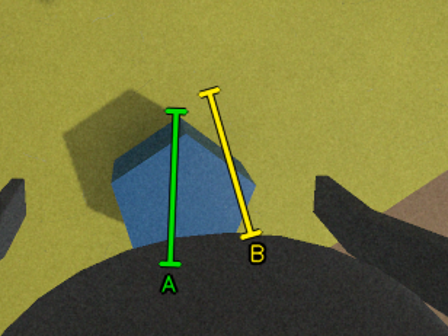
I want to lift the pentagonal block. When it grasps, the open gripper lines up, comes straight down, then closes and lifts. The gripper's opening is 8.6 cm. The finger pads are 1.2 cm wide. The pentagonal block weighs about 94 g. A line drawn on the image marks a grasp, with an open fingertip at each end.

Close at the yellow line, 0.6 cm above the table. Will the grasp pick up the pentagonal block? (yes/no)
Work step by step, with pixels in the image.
Open fingertips: [209, 92] and [250, 234]
Way in: clear.
The fingers overlap it by 2.6 cm from their tips.
They meet a corner or a slope.
That's too steep for friction to hold.
Answer: no
